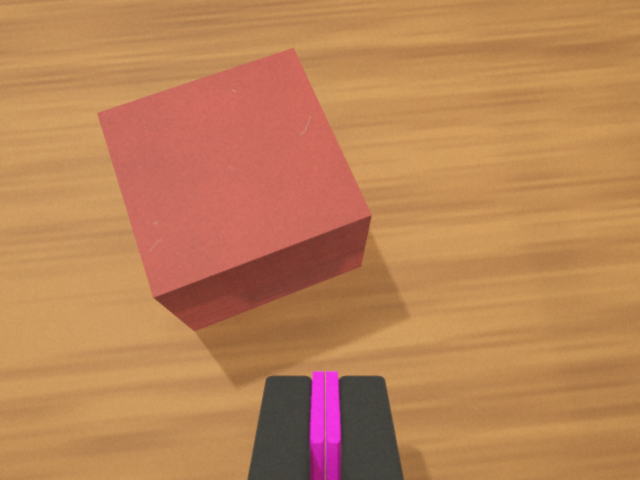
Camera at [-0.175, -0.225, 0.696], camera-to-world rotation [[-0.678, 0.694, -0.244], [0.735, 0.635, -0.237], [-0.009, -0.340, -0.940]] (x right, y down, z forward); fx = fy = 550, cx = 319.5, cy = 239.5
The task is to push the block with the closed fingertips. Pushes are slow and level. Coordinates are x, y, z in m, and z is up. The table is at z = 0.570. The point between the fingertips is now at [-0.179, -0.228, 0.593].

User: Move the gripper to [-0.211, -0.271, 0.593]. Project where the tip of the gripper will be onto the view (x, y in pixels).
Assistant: [278, 153]

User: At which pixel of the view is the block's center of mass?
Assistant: [241, 196]

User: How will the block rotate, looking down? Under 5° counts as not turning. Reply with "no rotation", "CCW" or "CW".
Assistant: CCW

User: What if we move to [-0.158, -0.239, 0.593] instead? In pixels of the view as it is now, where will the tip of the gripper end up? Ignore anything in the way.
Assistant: [198, 460]
